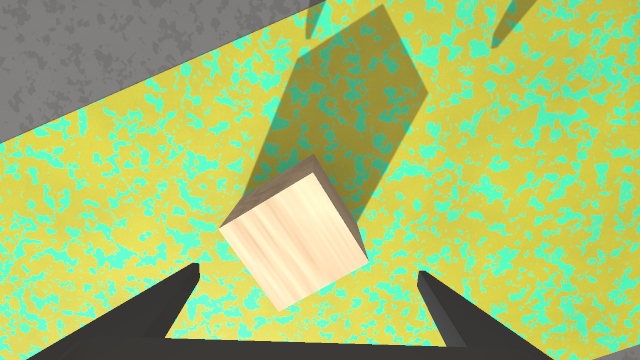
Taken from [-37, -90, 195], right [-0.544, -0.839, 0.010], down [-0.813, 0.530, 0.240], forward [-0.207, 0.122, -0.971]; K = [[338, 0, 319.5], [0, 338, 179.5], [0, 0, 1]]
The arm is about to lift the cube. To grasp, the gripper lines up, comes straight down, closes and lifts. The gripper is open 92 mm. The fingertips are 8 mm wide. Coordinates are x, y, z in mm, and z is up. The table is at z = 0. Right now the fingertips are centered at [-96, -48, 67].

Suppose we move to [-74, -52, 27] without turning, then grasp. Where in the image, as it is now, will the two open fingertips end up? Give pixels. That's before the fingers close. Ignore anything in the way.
[205, 196] and [382, 203]

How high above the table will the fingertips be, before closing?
27 mm

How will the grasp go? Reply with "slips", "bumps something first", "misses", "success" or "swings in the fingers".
slips
